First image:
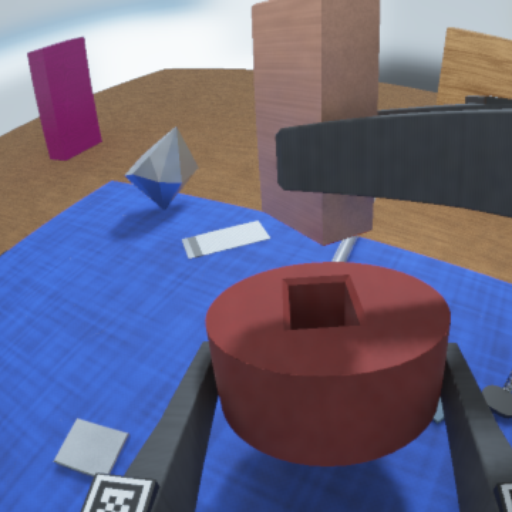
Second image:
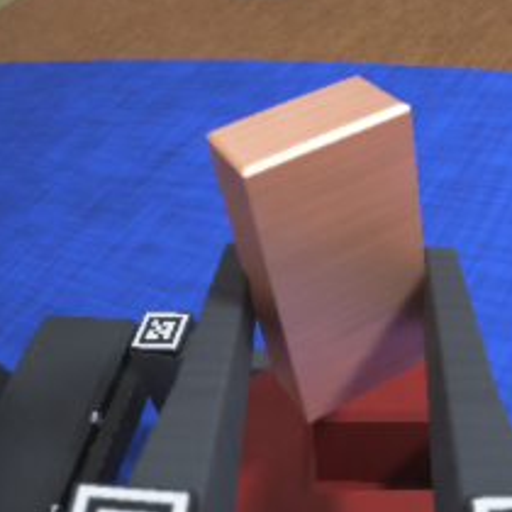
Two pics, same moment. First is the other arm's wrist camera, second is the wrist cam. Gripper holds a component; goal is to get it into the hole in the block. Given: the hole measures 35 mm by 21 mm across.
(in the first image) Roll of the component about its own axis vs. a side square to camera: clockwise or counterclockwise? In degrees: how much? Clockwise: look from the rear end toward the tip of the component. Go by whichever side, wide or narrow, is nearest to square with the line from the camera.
35° counterclockwise

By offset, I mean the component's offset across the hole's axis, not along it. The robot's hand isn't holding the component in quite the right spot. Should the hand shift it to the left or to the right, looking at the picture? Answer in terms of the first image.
It should shift it to the right.

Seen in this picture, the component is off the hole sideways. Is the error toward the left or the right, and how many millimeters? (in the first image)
Toward the left, 1.2 mm

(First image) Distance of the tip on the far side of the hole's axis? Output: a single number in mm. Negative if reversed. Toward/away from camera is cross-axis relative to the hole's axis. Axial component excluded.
-7.9

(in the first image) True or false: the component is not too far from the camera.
True

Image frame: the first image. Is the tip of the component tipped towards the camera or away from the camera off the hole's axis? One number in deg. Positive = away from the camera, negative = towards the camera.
8

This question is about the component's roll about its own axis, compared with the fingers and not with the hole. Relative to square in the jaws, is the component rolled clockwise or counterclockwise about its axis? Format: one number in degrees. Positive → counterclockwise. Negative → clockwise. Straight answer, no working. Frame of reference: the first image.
31

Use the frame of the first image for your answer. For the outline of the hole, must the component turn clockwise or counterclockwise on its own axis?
Clockwise

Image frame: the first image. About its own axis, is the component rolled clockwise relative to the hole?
No
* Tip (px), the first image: (314,221)
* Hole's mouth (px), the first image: (320,298)
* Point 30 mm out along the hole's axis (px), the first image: (318,209)
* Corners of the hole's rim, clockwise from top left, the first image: (287,280), (345,276), (361,321), (290,326)
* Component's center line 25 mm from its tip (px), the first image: (312,135)
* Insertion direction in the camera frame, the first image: [0.02, 0.86, 0.51]
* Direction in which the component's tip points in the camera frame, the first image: [0.00, 0.78, 0.62]
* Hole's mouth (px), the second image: (382,450)
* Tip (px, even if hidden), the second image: (352,368)
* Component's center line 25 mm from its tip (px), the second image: (336,283)
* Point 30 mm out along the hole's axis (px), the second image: (388,369)
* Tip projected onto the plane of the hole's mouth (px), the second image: (351,444)
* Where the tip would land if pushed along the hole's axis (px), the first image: (317,309)
